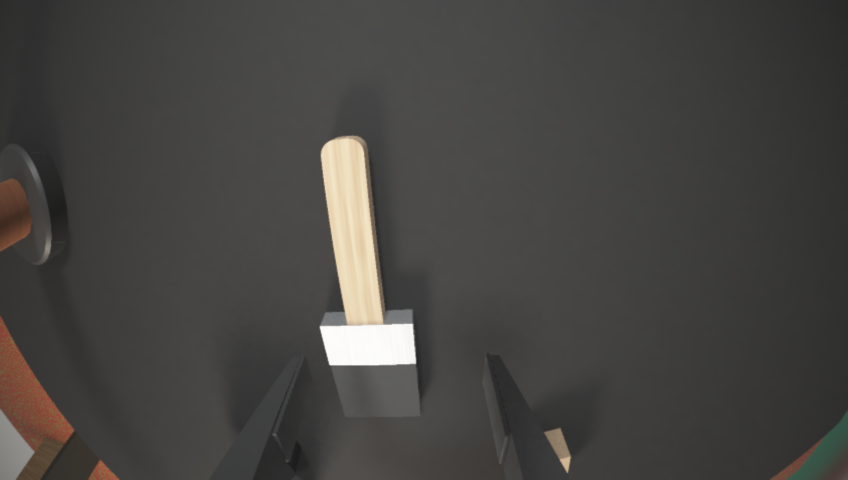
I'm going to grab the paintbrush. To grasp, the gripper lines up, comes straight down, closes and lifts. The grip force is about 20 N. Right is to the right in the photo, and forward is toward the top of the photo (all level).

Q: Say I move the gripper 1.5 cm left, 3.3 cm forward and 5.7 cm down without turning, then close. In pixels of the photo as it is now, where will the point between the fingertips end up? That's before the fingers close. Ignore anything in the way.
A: [366, 225]

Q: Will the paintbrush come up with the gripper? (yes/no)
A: yes

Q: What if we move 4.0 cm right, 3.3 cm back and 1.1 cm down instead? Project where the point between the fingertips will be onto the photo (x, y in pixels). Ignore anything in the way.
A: [492, 406]

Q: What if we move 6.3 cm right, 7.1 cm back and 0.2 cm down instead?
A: [531, 462]

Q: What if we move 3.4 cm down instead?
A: [399, 317]

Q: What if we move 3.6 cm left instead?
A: [296, 367]

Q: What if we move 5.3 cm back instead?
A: [401, 454]

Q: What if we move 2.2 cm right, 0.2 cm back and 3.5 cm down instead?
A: [450, 318]

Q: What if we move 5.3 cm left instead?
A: [253, 363]
